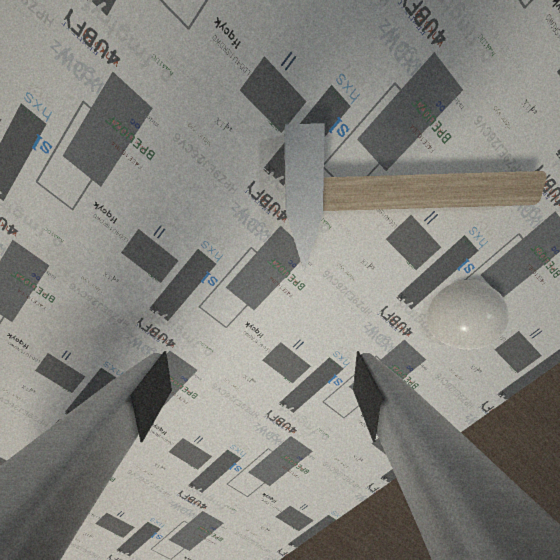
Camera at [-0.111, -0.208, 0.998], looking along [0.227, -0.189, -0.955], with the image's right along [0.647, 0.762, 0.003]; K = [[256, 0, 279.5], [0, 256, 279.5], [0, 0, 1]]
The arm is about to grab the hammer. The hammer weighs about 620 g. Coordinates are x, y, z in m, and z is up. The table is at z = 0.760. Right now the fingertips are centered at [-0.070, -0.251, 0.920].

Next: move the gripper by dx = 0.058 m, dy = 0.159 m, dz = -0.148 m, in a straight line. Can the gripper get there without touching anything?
No.

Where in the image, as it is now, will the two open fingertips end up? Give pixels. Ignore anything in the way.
[420, 200] and [499, 201]

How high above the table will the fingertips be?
0.012 m

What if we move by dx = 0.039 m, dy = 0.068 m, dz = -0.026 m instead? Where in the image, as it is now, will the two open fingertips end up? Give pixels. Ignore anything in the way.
[362, 306] and [513, 306]

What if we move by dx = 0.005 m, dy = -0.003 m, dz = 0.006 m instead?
[168, 395] and [361, 395]

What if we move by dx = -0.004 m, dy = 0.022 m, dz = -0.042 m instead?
[227, 288] and [362, 288]
